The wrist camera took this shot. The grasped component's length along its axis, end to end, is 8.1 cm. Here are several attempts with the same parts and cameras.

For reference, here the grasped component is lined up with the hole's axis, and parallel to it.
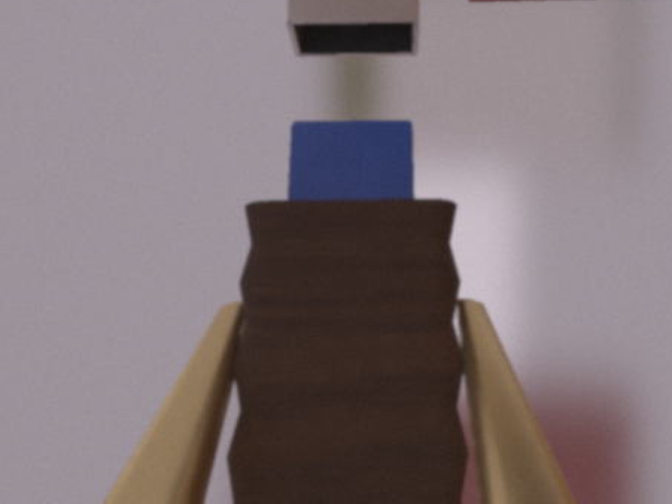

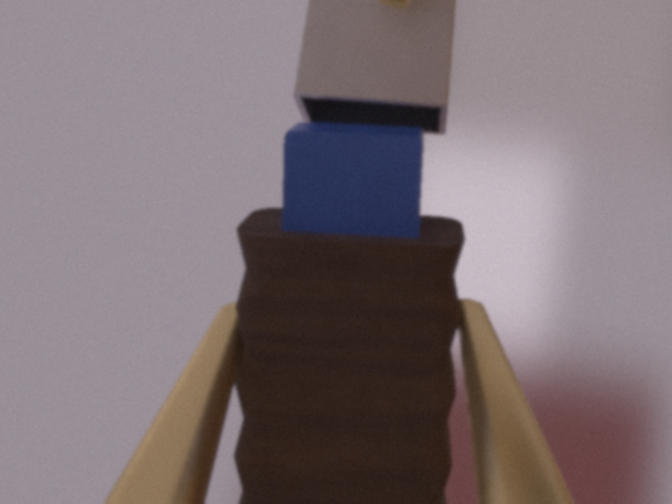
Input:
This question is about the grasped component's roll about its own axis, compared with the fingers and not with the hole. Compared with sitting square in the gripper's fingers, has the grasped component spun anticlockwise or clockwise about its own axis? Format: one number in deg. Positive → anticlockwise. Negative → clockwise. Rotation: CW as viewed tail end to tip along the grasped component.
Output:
2.5
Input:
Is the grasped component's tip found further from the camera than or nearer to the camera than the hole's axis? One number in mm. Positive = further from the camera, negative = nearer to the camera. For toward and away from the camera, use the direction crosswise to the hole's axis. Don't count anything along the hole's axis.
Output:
-4
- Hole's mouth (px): (372,115)

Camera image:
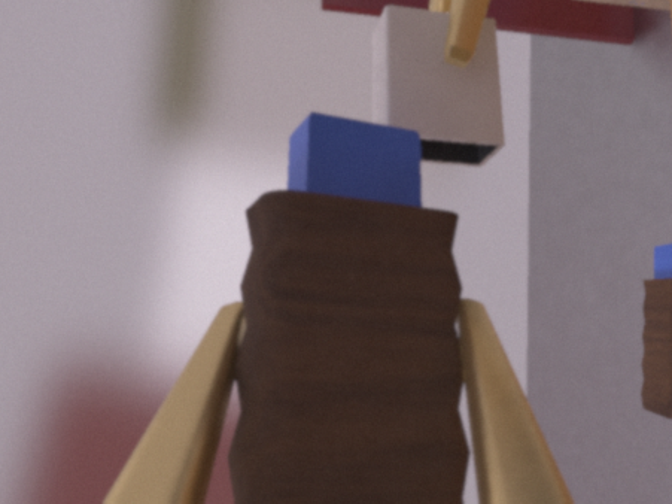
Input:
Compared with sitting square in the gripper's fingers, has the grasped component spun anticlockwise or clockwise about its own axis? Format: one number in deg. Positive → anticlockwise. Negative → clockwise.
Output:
-26.4
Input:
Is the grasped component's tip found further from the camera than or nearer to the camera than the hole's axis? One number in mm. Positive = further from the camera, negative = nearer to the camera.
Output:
-19
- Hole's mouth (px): (437,151)

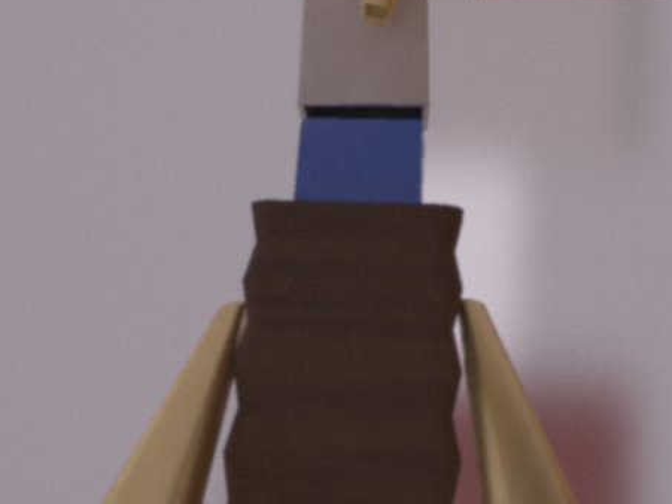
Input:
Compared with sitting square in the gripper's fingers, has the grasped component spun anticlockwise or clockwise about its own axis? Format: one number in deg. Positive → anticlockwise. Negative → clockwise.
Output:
3.5
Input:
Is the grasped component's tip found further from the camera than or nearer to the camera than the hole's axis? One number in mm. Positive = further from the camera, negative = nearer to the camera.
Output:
-9
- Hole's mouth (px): (364,117)

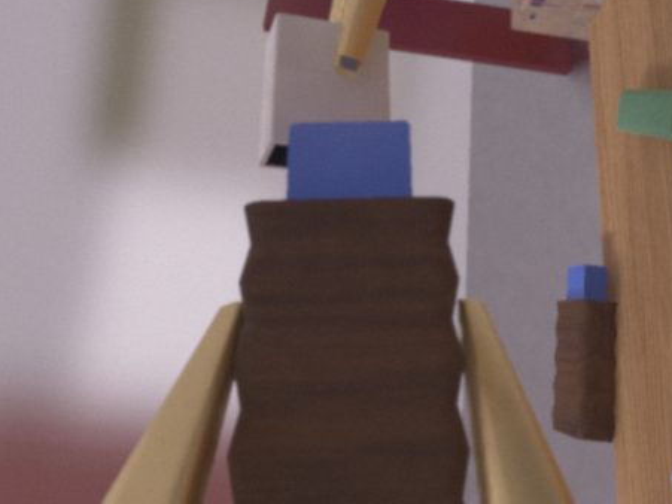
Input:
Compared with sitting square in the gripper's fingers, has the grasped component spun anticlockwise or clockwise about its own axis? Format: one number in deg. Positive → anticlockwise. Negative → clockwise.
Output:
0.0
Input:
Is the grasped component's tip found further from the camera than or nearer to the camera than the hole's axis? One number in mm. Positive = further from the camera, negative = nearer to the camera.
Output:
-18
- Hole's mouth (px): (324,160)

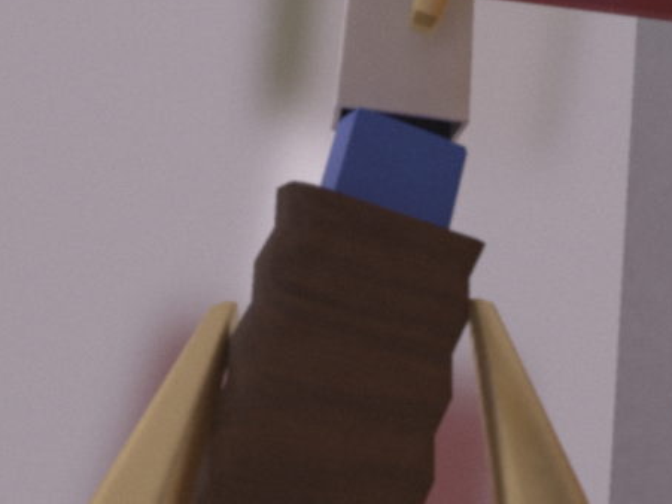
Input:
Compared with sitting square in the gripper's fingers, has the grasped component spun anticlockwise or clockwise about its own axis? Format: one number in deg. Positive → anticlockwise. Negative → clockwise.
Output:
-22.9
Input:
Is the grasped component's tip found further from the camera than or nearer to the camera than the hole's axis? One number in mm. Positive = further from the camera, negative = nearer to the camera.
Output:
-8
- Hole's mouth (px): (398,126)

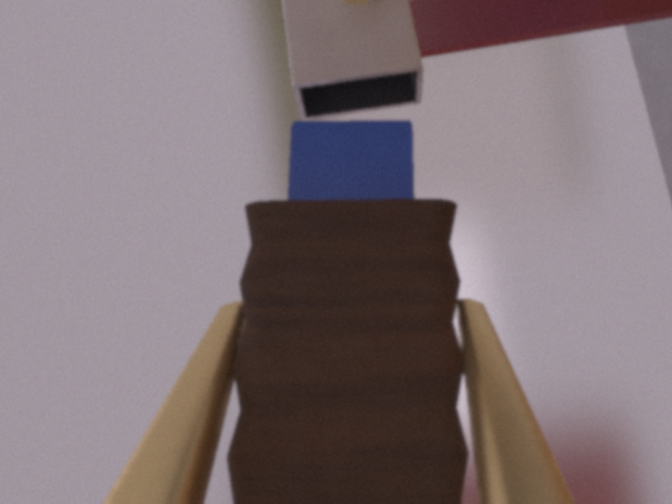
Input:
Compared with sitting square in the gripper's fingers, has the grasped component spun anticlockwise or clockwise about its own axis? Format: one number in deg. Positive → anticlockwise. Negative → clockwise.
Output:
0.0
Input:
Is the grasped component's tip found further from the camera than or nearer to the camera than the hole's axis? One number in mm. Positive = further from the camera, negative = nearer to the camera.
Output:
-5
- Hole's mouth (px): (360,95)

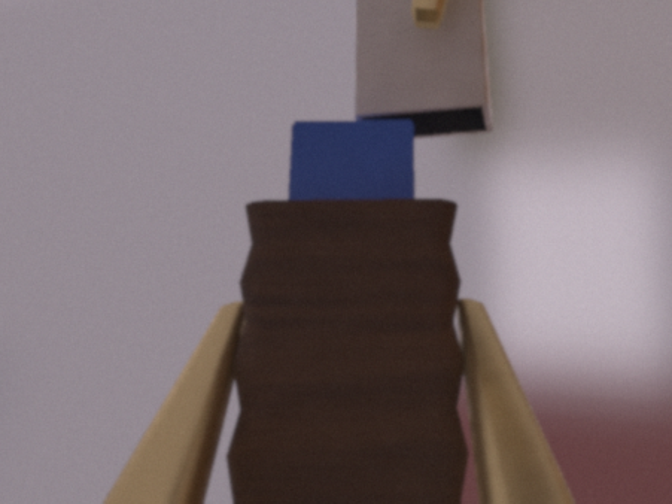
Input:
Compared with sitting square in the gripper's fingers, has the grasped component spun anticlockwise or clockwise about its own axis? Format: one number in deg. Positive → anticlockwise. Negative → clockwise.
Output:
0.0
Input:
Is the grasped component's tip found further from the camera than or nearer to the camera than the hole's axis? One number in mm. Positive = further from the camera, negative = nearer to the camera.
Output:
-5
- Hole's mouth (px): (425,124)
